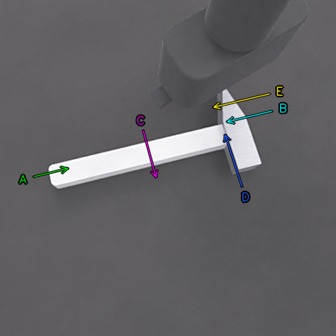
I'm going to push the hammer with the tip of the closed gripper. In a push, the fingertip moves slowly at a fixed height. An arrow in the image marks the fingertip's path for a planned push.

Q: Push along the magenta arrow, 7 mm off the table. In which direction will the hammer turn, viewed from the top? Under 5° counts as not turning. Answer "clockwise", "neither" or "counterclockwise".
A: counterclockwise

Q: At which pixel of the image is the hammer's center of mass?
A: (224, 138)

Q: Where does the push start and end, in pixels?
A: From (143, 130) to (155, 177)
